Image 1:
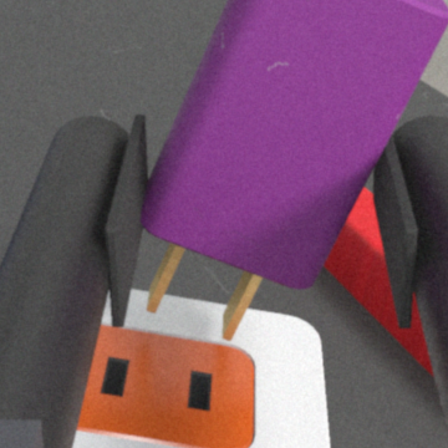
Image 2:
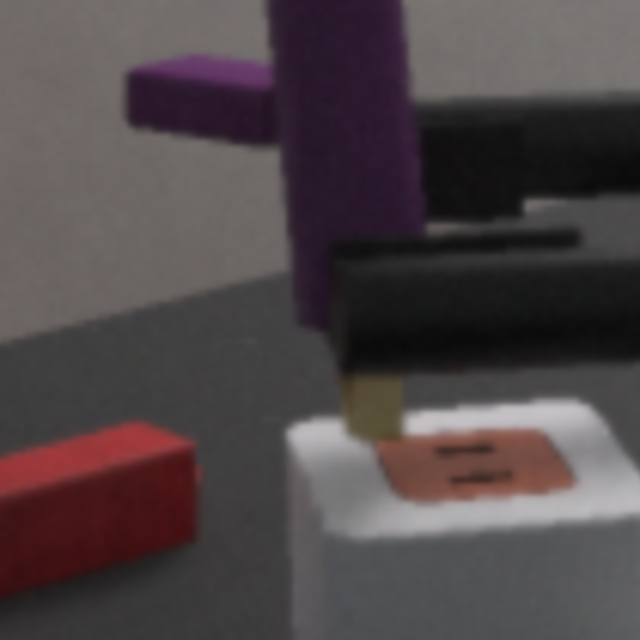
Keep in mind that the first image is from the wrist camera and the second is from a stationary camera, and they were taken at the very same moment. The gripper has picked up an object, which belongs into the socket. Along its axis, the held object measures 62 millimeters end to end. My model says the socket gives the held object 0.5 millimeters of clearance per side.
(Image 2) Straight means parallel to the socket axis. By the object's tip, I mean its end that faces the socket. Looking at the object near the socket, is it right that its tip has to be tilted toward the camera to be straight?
No
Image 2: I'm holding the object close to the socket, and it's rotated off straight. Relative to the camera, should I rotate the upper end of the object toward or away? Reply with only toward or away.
toward
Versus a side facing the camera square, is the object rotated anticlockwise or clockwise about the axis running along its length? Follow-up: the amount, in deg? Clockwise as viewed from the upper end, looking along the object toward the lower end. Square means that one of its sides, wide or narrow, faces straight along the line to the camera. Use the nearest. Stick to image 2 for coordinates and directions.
Anticlockwise, 7°
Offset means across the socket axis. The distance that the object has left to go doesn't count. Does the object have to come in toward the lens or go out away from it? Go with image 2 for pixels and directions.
in
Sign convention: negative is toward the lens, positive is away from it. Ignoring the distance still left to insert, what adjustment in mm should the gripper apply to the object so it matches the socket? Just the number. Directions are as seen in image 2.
-1.4
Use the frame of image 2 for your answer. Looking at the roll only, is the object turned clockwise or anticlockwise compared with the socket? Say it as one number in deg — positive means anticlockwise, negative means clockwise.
0
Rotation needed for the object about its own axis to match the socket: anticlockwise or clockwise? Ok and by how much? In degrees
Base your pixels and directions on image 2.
0°
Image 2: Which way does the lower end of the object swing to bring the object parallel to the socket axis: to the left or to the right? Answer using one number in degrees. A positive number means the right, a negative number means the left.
-4
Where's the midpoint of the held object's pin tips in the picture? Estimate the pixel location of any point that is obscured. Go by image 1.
(189, 315)
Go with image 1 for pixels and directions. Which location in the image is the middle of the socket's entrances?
(157, 383)
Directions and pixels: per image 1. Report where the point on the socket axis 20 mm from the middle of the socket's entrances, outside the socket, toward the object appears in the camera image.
(179, 269)
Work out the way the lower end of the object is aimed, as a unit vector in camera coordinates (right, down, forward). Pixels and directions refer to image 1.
[-0.39, 0.87, 0.29]
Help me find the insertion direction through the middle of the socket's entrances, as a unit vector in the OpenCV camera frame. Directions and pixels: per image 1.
[-0.18, 0.92, 0.34]
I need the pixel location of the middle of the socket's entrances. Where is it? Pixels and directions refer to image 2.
(473, 463)
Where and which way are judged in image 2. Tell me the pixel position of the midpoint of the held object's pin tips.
(375, 437)
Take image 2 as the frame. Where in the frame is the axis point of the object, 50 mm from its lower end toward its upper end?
(338, 59)
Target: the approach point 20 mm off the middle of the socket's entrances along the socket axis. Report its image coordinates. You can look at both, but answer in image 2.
(468, 315)
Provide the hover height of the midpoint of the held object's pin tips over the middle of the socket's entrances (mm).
3.6 mm
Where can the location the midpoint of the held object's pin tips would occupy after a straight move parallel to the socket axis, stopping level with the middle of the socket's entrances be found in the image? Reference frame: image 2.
(376, 464)
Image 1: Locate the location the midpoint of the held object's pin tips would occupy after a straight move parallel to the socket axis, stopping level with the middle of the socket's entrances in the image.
(185, 334)
